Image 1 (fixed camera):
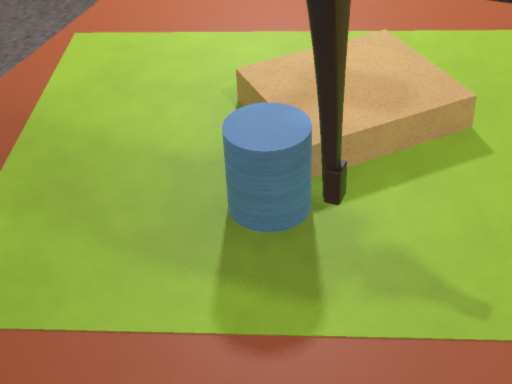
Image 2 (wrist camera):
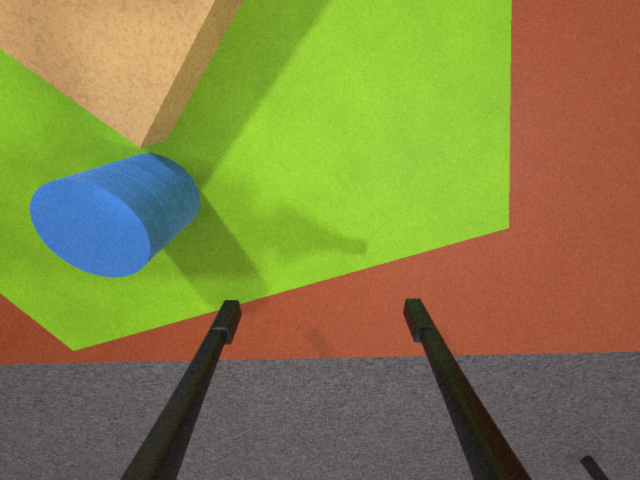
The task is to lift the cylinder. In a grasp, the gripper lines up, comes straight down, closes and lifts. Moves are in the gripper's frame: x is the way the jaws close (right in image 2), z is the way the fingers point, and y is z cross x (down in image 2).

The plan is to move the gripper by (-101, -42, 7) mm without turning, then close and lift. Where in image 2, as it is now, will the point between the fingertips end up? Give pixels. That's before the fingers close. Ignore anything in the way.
(105, 230)

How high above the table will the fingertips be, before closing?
45 mm

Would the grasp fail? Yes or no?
No
